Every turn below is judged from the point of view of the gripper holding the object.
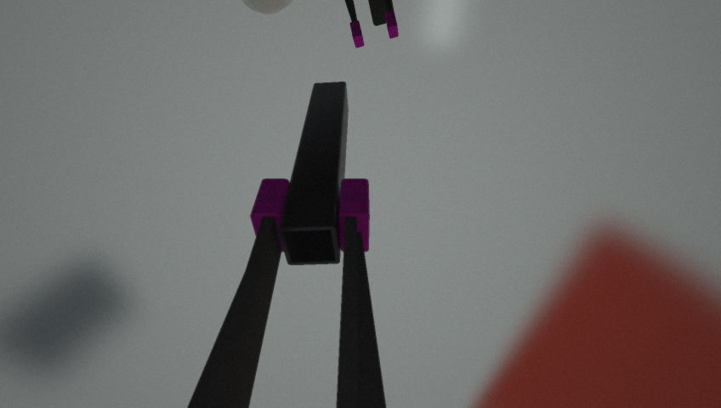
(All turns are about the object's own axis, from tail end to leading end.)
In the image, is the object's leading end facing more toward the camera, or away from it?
away

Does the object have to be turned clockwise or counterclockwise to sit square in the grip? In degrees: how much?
3.2 degrees clockwise
